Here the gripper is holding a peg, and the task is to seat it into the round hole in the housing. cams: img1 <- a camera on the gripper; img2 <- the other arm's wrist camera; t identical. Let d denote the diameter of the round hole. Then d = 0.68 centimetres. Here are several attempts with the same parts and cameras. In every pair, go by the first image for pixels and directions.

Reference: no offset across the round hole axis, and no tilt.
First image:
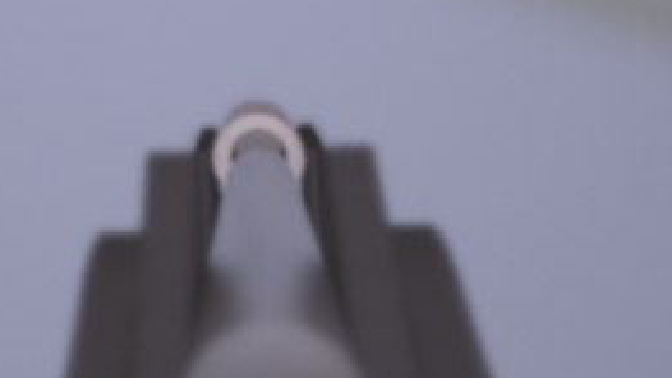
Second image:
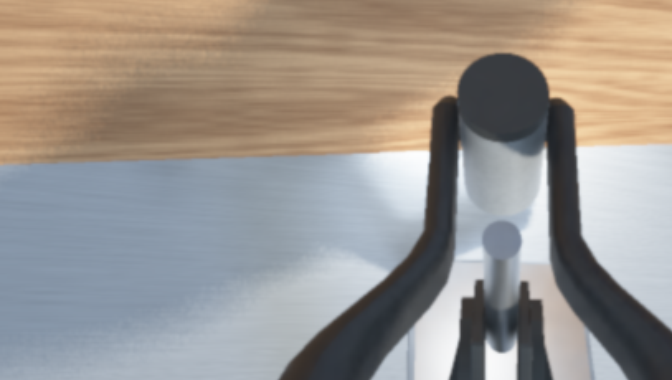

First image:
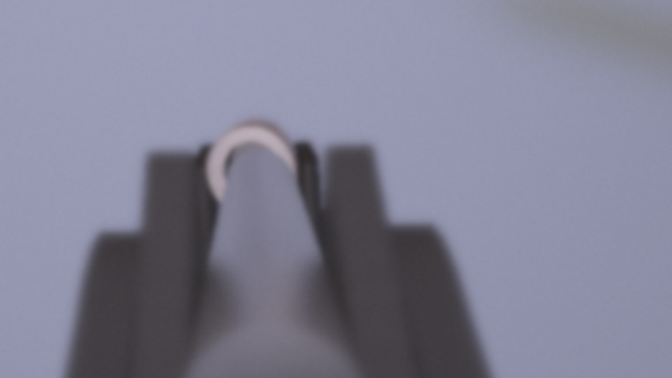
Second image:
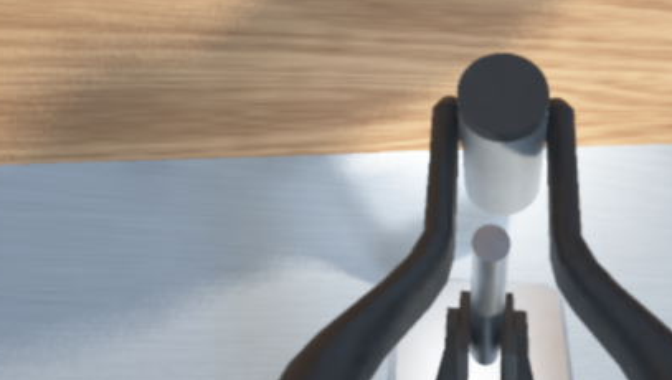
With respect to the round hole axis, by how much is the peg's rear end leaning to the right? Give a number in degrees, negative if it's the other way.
1.9
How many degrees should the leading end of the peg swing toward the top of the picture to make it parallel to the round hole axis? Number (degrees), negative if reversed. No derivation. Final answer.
-2.5
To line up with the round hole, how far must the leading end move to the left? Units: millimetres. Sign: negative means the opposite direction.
1.8
